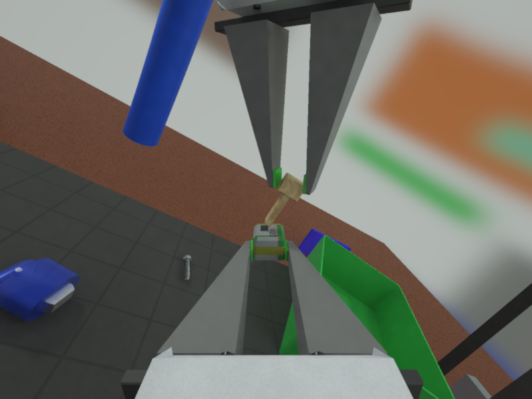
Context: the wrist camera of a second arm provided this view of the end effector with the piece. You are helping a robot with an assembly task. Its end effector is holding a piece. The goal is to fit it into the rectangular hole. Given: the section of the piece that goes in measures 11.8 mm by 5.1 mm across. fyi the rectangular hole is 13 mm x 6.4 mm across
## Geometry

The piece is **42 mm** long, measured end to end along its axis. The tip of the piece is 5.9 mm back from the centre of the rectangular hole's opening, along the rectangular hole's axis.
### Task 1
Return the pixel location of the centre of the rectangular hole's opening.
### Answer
(264, 227)
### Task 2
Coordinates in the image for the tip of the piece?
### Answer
(267, 222)
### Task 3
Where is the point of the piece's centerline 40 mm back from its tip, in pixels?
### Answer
(295, 181)
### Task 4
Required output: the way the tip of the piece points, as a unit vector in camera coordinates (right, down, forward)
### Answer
[-0.52, 0.80, 0.29]
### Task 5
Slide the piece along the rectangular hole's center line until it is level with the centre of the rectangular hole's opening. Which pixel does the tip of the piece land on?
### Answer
(267, 229)
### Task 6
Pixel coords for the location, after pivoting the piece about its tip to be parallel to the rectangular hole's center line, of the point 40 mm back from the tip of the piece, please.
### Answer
(267, 173)
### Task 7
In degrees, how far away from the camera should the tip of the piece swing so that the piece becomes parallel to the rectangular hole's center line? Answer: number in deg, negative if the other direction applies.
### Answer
-4
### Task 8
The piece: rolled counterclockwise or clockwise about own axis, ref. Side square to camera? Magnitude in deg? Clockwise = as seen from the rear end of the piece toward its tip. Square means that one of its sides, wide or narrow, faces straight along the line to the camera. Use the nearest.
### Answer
Hard to tell from this view: somewhere between 5° counterclockwise and 37° counterclockwise. I'd look again from closer, or from another side.
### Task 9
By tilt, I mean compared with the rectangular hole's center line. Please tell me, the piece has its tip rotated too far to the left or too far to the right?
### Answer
Too far to the left.
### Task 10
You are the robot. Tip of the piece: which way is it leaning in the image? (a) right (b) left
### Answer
b
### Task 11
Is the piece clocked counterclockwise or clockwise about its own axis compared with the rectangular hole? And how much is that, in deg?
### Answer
Unclear from this view: somewhere between 20° clockwise and 12° counterclockwise. A closer look or another angle would help.
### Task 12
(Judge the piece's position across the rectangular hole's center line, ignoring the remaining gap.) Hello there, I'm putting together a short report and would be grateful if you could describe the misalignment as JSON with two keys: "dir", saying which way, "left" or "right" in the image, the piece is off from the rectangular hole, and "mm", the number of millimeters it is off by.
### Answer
{"dir": "right", "mm": 2}
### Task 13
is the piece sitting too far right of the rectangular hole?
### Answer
yes
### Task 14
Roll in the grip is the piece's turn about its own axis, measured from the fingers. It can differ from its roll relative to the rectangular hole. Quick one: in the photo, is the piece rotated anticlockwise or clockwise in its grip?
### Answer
It's rotated anticlockwise in its grip.
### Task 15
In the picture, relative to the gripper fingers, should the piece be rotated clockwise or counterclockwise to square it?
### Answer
It should be rotated clockwise.
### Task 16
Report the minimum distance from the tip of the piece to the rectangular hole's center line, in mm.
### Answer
4 mm
